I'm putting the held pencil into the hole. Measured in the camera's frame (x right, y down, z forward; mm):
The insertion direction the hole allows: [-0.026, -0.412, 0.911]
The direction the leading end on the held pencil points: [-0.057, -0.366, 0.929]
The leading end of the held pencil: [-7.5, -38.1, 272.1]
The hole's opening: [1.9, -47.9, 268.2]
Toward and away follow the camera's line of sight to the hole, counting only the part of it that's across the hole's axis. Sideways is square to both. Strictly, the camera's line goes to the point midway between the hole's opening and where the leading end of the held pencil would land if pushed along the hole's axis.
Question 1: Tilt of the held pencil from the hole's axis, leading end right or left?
Left
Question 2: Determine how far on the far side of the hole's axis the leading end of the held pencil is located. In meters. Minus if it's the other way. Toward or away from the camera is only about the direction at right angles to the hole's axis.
0.010
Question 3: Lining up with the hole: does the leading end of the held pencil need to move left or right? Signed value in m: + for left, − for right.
-0.010
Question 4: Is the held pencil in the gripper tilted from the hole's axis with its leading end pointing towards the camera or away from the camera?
Away
